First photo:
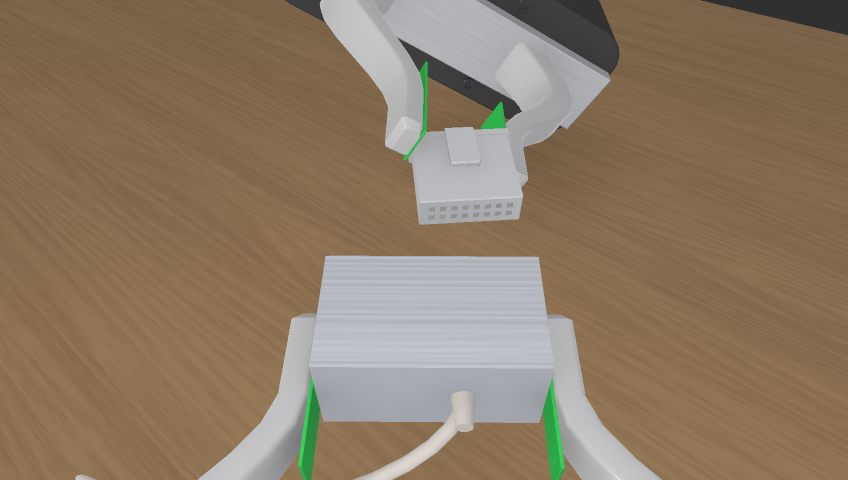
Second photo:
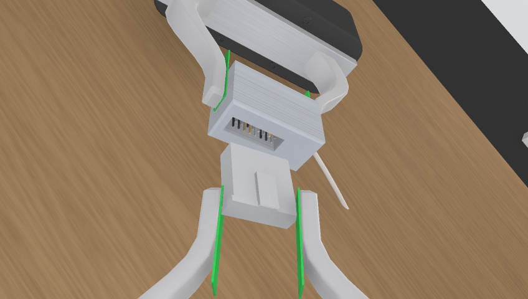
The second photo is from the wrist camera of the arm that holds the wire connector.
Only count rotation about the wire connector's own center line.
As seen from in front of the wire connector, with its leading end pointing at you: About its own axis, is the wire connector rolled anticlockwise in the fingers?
Yes

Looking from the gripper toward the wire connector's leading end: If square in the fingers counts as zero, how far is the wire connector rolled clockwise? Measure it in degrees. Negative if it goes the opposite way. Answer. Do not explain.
30

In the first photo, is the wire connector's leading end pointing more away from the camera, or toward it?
Toward
